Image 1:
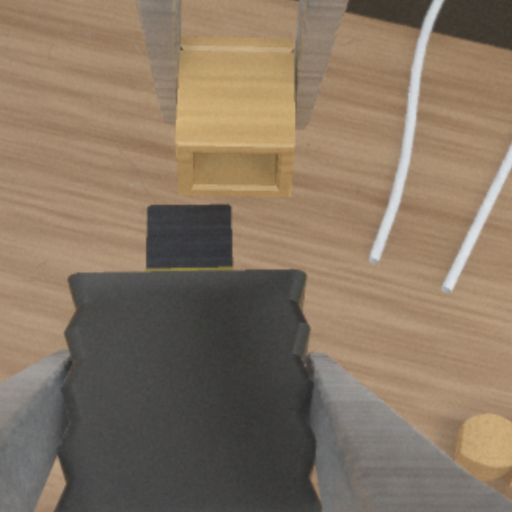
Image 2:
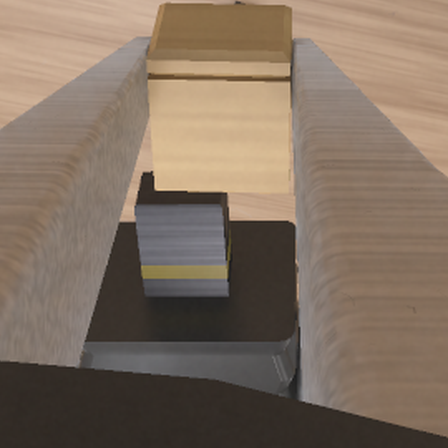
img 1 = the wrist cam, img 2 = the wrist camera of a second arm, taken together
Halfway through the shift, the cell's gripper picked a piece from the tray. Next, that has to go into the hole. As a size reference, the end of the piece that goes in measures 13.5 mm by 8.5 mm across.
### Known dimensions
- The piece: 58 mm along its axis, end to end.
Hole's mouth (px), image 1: (235, 172)
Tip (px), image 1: (190, 219)
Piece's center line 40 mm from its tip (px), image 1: (191, 445)
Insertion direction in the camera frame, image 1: [0.00, -0.89, 0.47]
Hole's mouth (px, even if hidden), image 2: (225, 162)
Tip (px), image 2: (180, 187)
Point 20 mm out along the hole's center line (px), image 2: (227, 260)
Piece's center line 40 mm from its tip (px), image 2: (198, 367)
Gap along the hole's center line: 7.6 mm
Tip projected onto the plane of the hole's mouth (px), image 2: (178, 149)
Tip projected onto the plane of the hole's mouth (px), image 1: (191, 181)

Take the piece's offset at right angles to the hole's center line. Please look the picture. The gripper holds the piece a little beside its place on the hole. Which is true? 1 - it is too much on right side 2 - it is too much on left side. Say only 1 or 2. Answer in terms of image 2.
2

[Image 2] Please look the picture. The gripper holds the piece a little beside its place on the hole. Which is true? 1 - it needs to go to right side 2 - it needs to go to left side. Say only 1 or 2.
1

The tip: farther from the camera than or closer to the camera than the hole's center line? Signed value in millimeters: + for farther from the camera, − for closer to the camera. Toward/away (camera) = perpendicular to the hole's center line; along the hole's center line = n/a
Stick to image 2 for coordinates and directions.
3.7

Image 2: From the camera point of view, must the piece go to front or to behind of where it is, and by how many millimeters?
To front, 3.7 mm

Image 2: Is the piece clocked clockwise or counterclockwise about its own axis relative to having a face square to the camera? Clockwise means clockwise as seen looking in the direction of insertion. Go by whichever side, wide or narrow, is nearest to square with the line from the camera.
Counterclockwise

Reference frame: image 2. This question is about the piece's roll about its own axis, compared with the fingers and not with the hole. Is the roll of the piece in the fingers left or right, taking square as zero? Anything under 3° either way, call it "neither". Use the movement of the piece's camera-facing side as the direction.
neither

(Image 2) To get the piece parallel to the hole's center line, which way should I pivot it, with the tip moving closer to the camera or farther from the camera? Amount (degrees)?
Closer, 1°
